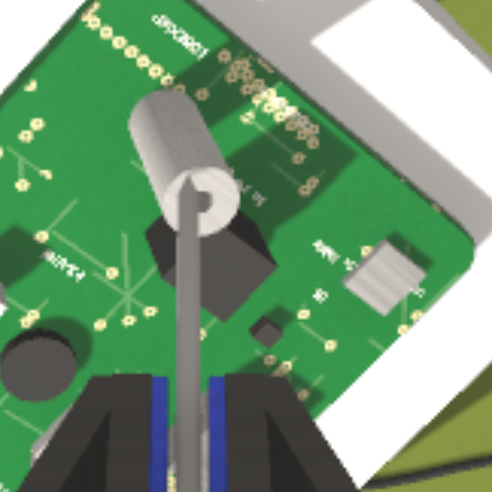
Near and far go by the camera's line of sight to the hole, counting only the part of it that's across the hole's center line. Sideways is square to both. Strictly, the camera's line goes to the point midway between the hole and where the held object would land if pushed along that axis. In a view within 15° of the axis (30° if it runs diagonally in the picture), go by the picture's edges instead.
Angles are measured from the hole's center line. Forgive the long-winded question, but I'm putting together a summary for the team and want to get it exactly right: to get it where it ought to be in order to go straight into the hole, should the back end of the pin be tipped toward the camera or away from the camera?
Toward

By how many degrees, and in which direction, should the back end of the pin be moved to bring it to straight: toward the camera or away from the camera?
7°, toward the camera

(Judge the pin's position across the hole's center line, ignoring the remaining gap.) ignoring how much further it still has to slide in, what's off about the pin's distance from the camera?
it's too close

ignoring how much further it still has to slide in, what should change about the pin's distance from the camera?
make it farther

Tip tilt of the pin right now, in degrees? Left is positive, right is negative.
-16°
